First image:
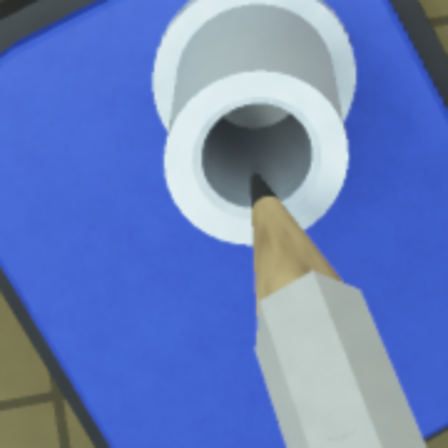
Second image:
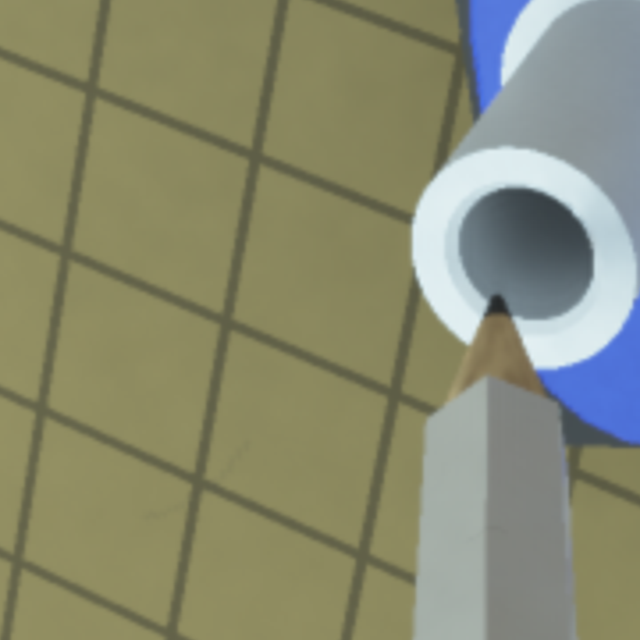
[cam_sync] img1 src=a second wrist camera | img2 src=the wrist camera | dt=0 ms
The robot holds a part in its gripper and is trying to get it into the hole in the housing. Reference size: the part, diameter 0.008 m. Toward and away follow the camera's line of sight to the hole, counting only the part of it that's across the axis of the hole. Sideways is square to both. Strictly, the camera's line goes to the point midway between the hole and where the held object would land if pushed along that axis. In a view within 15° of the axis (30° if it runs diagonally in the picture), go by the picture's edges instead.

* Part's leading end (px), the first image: (255, 177)
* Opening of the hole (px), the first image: (257, 158)
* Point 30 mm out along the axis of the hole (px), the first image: (260, 296)
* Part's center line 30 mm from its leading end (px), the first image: (347, 426)
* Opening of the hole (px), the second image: (522, 258)
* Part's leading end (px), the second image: (497, 300)
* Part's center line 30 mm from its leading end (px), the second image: (497, 560)
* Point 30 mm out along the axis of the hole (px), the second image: (347, 535)
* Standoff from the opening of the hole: 5.0 mm
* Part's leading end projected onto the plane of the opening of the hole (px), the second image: (521, 261)
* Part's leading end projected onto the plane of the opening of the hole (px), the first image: (254, 158)

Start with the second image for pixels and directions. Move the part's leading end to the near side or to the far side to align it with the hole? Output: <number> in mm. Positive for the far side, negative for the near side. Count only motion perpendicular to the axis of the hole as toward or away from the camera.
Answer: -0.2

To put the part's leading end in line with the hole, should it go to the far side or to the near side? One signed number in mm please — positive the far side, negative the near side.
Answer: -0.2

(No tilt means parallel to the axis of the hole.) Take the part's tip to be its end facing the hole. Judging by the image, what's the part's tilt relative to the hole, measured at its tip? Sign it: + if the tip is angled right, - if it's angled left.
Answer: -13°

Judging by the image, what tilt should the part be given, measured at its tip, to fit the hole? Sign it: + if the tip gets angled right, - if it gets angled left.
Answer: 13°

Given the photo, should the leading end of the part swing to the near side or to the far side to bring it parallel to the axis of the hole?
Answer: Near side

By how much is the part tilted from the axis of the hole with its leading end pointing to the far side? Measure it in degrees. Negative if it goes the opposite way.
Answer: 13
